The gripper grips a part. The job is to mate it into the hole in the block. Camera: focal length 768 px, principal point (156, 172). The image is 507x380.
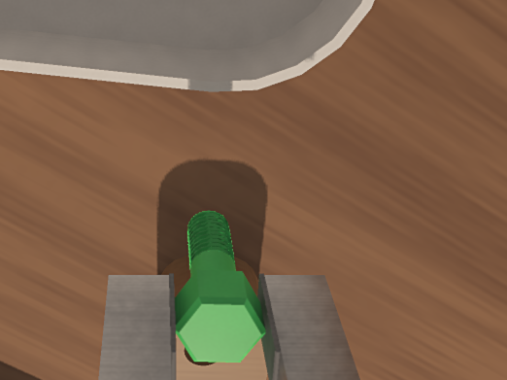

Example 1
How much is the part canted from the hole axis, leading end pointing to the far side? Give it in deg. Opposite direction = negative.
0

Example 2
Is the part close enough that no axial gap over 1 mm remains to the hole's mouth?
No

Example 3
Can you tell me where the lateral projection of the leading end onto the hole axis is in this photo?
(205, 369)

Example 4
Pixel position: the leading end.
(208, 227)

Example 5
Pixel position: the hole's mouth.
(203, 350)

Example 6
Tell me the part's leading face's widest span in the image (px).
41

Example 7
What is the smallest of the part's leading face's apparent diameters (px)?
35

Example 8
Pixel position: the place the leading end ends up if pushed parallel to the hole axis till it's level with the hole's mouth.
(206, 211)

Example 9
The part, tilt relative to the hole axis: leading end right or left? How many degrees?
0°

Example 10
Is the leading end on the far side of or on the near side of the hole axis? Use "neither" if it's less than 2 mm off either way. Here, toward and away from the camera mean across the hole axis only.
Near side

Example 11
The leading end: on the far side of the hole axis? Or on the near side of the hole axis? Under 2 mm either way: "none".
Near side
